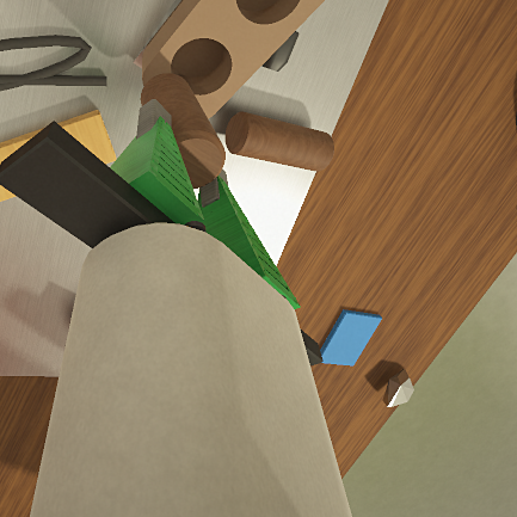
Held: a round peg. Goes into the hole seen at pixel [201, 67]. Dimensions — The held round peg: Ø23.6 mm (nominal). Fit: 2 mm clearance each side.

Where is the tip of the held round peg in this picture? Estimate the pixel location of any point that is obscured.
(165, 96)
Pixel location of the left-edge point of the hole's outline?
(171, 74)
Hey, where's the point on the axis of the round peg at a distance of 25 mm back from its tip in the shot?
(175, 119)
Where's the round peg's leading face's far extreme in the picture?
(169, 114)
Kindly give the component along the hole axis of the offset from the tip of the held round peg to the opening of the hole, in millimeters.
1
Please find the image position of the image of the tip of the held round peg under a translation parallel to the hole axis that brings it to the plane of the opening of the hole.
(165, 94)
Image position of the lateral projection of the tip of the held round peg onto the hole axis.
(201, 69)
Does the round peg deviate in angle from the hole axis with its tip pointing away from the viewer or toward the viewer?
Away
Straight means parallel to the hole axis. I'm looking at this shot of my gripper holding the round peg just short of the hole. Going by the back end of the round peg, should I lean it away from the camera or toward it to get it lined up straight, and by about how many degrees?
Away from the camera, 4°
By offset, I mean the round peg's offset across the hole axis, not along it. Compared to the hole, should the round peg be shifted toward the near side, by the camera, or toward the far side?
Toward the near side, 10 mm.
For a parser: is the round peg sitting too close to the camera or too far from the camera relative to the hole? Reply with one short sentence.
It is too far from the camera.
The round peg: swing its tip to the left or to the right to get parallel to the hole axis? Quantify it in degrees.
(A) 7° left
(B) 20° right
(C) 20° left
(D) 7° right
D
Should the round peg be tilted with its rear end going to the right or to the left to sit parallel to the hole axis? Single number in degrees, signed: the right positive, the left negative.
-7
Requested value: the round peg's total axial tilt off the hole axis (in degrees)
8
